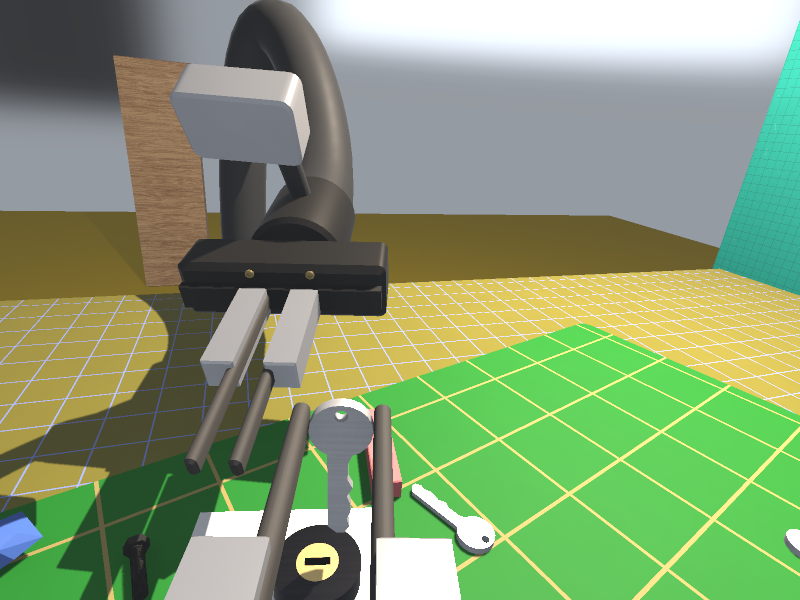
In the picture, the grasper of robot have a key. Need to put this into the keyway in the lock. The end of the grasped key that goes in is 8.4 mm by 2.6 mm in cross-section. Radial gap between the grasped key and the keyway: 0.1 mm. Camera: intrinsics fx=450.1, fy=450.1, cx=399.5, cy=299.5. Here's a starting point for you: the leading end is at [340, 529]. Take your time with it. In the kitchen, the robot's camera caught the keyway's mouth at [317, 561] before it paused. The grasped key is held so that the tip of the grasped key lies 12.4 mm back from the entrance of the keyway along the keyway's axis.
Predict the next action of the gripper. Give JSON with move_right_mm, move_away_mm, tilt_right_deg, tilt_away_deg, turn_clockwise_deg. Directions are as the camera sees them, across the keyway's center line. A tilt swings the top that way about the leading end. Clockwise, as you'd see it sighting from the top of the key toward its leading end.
{"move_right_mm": -7.6, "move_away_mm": -1.8, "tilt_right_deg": 1, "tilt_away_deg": 2, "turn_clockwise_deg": -4}
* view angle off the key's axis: 39°
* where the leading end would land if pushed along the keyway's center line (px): [339, 555]
